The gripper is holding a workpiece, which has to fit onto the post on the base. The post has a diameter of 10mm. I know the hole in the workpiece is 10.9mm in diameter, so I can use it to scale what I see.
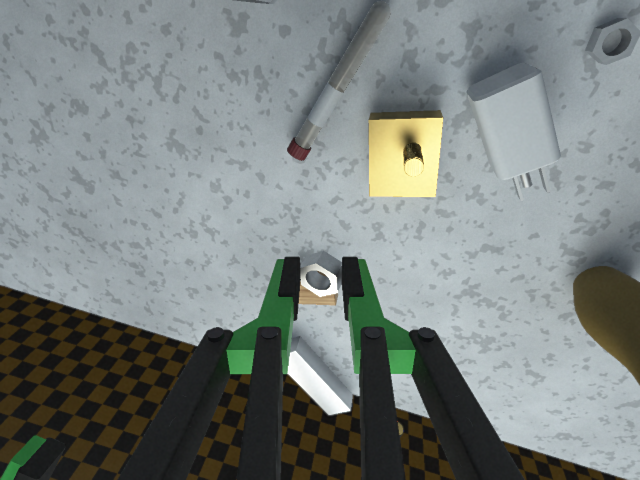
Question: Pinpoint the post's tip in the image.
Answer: (413, 167)

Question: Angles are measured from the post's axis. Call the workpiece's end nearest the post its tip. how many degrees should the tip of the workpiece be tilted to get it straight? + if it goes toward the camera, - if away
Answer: -6°

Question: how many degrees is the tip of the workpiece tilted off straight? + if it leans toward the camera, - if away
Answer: +6°

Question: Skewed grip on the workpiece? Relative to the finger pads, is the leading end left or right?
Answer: right

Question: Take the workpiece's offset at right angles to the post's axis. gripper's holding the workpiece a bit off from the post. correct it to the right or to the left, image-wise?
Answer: to the right

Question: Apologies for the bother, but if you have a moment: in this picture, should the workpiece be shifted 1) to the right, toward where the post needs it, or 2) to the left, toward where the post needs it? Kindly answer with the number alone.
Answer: 1

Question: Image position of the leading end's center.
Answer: (325, 267)

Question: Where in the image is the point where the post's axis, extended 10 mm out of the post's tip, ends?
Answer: (414, 175)

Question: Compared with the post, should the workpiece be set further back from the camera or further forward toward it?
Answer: Further forward

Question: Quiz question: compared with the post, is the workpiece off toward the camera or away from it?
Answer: Away from it

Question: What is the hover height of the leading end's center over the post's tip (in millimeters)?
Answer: 51.7 mm

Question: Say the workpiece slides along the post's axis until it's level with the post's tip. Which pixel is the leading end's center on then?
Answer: (341, 209)

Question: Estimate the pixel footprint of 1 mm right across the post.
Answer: 2.1

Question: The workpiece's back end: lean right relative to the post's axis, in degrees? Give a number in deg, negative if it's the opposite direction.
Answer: -10
